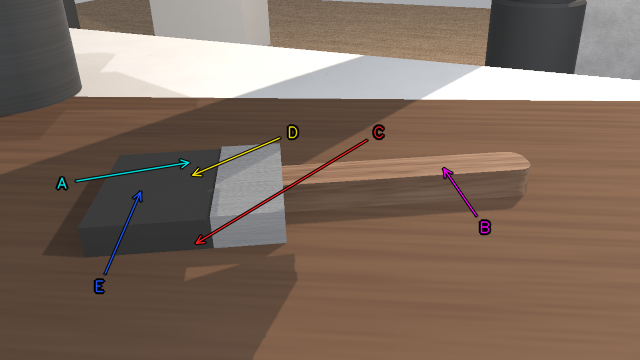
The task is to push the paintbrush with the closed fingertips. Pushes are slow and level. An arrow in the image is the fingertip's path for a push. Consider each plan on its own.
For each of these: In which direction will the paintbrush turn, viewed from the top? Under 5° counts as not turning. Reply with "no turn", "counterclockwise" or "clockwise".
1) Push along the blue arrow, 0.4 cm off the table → clockwise
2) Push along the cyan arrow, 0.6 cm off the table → clockwise
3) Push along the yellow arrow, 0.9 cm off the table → counterclockwise
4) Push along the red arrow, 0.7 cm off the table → clockwise
